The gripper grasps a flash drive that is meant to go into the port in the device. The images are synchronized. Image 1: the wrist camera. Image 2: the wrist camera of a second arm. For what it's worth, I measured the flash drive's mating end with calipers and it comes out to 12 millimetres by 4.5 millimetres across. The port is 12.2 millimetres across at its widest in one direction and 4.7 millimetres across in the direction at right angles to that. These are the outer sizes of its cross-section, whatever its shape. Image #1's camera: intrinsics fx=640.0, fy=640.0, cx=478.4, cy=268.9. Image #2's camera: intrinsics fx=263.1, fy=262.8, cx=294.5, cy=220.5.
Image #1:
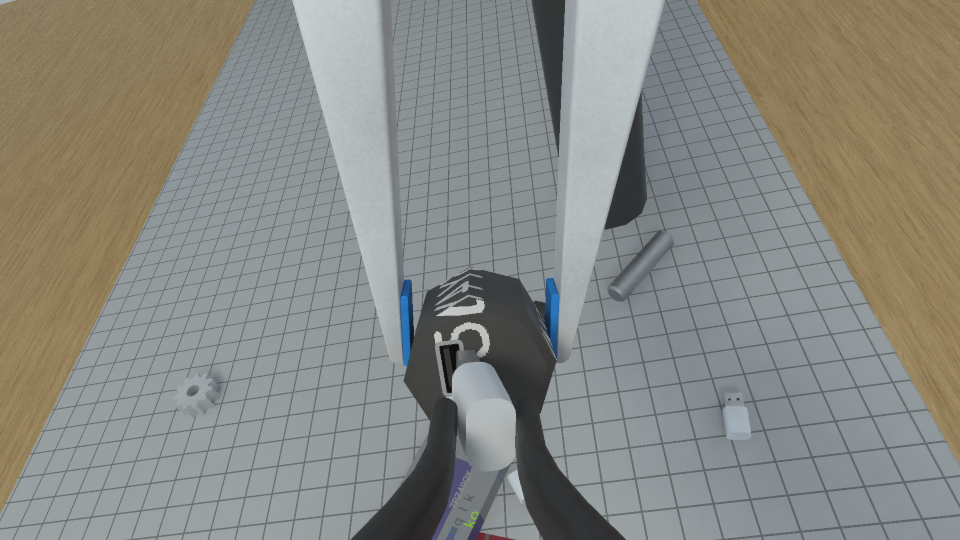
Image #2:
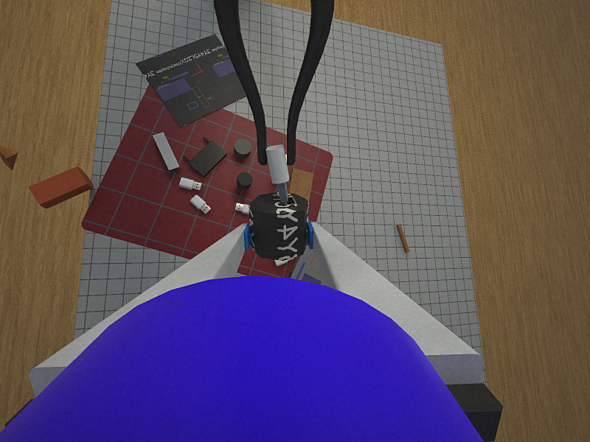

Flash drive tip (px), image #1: (465, 373)
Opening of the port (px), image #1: (452, 368)
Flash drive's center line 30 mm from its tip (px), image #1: (489, 432)
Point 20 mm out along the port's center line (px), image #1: (448, 406)
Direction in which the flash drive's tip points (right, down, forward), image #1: [-0.17, -0.22, 0.96]
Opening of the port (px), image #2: (289, 200)
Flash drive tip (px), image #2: (284, 199)
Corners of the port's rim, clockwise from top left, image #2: (284, 197), (291, 197), (295, 203), (287, 204)
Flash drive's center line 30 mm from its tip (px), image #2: (275, 149)
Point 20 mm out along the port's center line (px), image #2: (289, 167)
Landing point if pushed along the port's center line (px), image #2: (284, 200)
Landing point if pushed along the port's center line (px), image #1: (465, 372)
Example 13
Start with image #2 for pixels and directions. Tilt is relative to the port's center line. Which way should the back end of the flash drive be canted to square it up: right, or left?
It should be canted right.
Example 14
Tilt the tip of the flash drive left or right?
Left
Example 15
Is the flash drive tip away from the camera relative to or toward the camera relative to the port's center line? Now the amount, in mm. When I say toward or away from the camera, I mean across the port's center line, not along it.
Away, 1 mm
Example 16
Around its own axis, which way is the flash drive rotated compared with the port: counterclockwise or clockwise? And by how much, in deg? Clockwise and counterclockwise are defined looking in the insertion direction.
Clockwise, 8 degrees
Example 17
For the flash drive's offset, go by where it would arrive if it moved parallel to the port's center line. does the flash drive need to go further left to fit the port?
no
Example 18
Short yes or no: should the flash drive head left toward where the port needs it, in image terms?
No
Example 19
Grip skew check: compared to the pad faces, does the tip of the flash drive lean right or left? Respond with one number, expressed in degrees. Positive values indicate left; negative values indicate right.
-10
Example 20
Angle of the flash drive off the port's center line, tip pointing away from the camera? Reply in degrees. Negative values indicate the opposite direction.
1
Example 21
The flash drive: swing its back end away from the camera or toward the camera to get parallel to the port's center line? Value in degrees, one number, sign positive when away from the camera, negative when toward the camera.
1
